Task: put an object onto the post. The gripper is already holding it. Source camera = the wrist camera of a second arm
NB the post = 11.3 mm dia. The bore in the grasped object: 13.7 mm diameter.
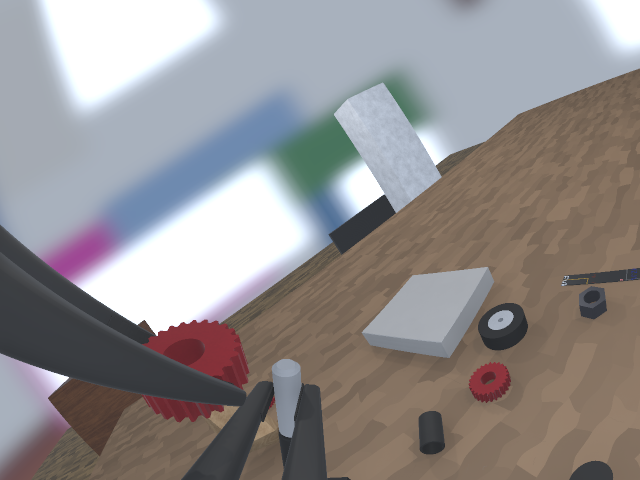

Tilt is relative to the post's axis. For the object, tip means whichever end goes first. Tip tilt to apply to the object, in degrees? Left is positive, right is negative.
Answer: +7°

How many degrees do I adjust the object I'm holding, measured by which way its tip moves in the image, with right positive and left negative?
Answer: -7°

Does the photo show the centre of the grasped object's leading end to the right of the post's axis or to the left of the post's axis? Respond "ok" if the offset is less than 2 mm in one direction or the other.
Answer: left

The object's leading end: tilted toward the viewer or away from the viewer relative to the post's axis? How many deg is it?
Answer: away, 4°

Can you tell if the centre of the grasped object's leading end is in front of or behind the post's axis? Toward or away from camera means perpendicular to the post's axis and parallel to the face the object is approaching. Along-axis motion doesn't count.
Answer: in front

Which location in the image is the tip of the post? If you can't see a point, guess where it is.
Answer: (285, 364)

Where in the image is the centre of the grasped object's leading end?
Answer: (195, 379)

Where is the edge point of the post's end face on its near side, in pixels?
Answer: (287, 369)

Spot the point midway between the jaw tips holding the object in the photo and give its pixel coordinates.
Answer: (191, 367)

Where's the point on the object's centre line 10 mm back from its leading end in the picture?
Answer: (184, 355)

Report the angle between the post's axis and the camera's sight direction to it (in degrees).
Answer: 53°

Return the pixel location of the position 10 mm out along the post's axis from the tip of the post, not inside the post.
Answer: (284, 343)

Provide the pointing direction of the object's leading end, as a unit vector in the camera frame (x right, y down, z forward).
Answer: [0.11, 0.94, 0.33]

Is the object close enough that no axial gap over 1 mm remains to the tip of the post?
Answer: no

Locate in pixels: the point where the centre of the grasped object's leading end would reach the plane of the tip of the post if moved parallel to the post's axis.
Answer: (203, 406)
